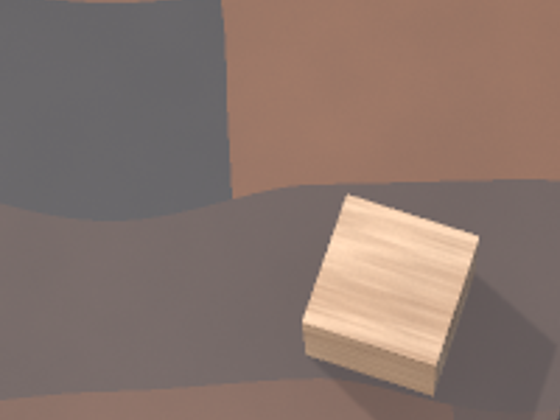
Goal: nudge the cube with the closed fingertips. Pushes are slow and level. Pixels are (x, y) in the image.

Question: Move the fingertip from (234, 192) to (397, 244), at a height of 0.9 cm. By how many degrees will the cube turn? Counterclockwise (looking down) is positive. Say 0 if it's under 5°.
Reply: -34
